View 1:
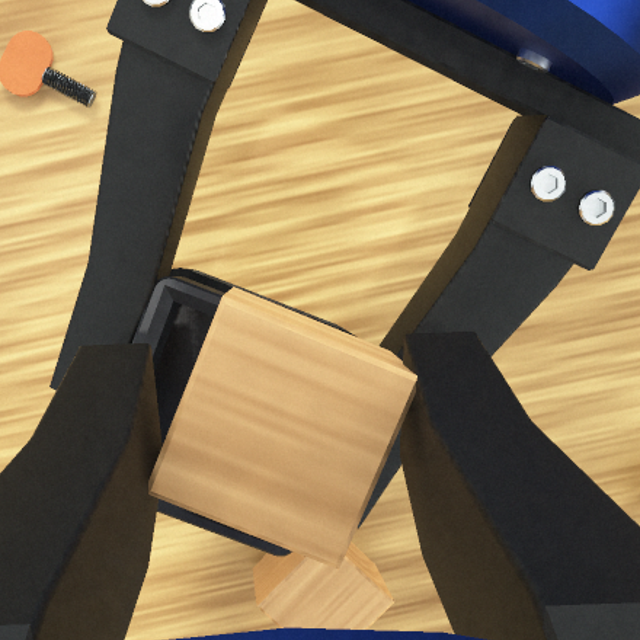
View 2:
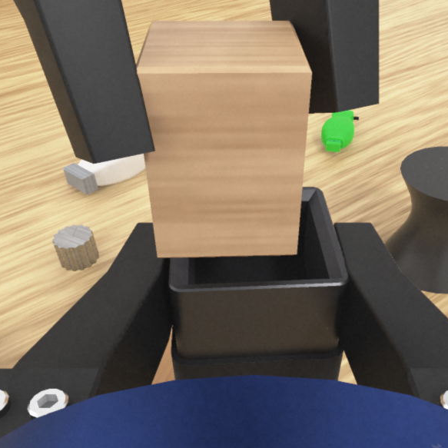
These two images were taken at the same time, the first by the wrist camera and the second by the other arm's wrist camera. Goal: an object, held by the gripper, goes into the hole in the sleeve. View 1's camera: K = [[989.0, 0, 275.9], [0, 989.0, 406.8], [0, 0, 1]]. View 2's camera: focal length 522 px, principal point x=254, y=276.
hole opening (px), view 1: x=225, y=419
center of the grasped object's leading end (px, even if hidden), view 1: x=280, y=395
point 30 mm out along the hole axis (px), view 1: x=217, y=452
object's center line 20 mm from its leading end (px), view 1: x=281, y=417
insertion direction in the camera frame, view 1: [-0.02, -0.13, 0.99]
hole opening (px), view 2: x=254, y=231
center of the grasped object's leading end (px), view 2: x=226, y=219
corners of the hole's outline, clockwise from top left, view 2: x=189, y=197, x=309, y=193, x=330, y=272, x=187, y=277
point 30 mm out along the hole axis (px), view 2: x=256, y=100
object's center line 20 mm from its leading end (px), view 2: x=224, y=124
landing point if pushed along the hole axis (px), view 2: x=227, y=254
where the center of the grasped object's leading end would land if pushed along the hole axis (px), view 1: x=279, y=389
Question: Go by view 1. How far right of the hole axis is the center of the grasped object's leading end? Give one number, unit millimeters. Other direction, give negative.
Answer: 8.6
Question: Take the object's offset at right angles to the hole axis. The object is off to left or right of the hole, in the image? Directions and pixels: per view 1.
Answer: Right
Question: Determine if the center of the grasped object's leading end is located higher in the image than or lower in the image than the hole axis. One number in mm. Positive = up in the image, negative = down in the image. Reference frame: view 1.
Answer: 4.8
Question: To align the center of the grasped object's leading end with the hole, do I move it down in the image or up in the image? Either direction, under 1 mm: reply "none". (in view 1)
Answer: down
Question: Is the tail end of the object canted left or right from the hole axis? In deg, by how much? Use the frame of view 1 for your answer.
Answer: 1° left
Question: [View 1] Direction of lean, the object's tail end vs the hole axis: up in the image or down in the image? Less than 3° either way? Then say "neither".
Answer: neither
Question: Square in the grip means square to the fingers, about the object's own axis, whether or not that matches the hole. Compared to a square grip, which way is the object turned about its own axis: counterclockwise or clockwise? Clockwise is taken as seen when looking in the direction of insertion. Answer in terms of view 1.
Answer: clockwise
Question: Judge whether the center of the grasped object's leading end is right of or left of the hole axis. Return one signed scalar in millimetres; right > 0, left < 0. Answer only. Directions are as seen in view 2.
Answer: -5.8
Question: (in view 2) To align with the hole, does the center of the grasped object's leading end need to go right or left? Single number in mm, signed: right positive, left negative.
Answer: 5.8
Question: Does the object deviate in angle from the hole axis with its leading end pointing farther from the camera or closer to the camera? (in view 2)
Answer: closer
